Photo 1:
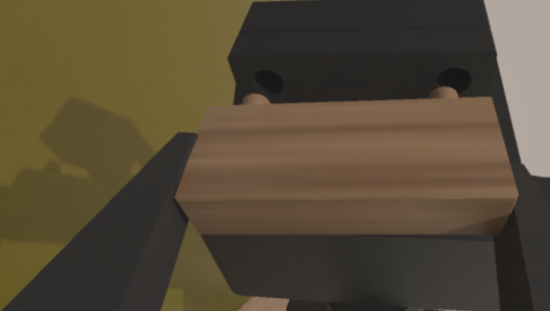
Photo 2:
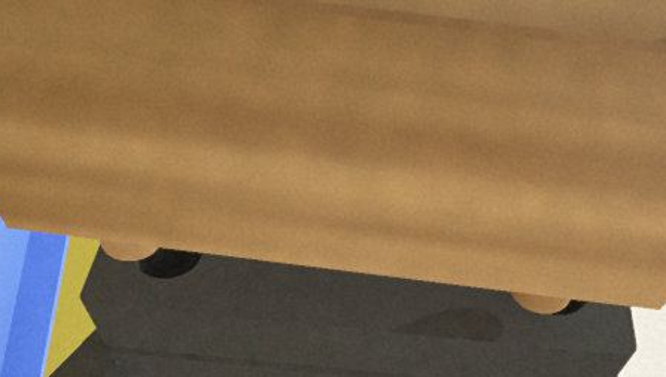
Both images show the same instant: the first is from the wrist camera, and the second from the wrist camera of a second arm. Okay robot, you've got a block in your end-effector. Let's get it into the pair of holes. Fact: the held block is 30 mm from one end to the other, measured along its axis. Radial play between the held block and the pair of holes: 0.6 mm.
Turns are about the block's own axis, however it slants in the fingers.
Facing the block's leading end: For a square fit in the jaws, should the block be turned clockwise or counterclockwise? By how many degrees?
counterclockwise, 6 degrees

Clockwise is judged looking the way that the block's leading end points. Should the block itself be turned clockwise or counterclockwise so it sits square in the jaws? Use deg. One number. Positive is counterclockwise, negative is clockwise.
-6

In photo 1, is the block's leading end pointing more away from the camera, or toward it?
away

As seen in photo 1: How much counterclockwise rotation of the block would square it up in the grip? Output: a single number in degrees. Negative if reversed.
-6

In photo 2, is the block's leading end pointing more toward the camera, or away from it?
away
